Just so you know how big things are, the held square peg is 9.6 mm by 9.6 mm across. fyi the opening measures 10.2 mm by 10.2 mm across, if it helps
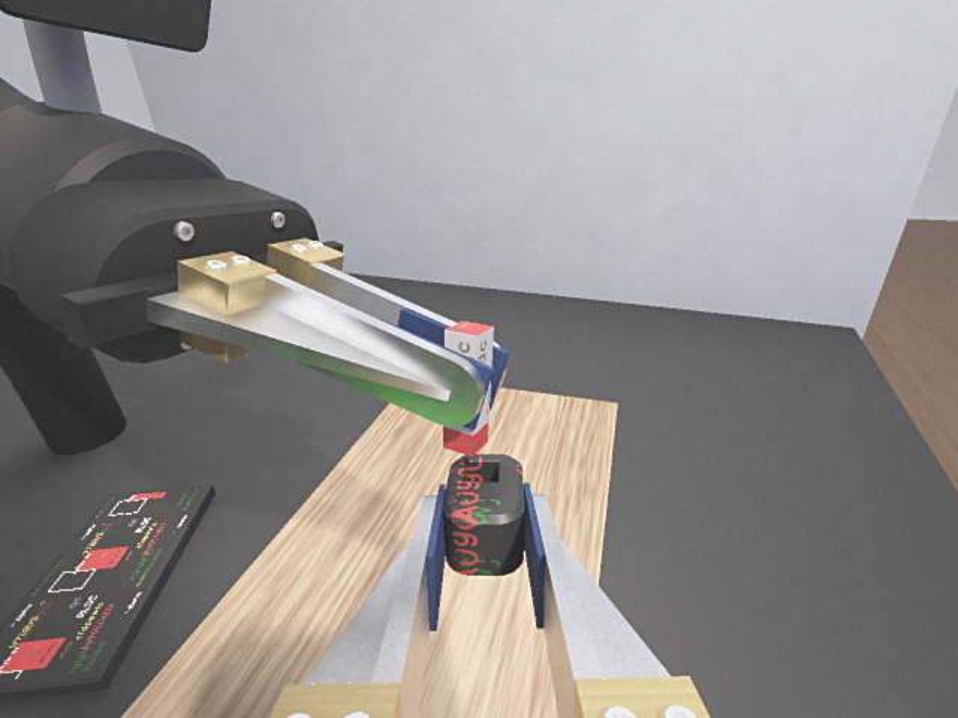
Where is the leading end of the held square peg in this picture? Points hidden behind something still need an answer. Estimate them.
(465, 444)
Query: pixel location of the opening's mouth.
(481, 470)
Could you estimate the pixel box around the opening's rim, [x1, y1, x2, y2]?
[462, 460, 498, 481]
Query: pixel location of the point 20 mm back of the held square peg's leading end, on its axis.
(467, 381)
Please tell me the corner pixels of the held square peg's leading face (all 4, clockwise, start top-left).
(443, 447), (459, 433), (487, 441), (472, 457)
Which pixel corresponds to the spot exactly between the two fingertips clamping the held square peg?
(492, 391)
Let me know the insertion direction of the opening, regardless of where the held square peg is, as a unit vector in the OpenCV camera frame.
[0.02, 0.93, 0.36]
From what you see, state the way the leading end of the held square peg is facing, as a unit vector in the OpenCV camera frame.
[-0.04, 0.93, 0.35]
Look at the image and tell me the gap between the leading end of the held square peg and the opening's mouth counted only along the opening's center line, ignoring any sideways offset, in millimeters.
8 mm
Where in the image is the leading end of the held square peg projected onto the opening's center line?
(480, 446)
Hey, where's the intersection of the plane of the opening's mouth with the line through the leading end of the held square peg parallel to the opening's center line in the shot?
(466, 469)
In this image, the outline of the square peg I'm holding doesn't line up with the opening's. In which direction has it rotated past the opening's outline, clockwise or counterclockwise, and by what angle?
Clockwise, 24°.
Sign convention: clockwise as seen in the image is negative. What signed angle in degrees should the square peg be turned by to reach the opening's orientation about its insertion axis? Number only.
24
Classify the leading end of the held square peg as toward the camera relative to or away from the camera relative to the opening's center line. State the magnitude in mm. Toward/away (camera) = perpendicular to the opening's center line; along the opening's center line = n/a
Away, 1 mm
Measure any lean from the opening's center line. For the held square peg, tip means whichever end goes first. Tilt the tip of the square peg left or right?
Right
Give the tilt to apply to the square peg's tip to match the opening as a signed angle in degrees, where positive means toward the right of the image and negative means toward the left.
+4°
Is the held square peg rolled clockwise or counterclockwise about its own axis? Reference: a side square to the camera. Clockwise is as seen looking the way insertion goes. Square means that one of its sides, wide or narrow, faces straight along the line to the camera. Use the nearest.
Clockwise
